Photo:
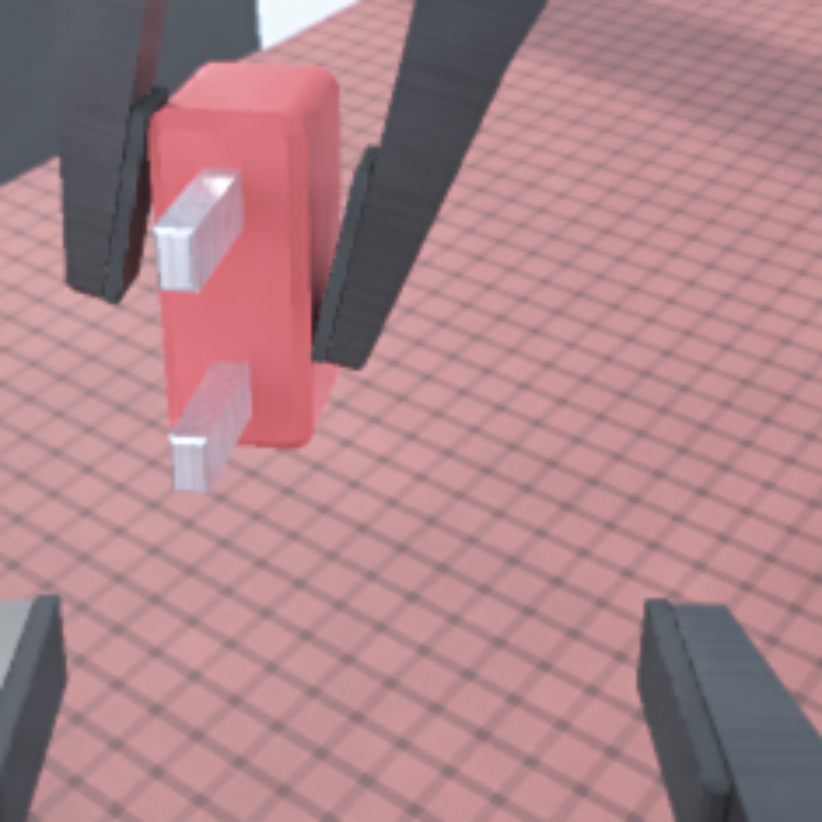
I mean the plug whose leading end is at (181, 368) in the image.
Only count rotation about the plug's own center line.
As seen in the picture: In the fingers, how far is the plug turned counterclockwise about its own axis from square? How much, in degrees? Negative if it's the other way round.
14
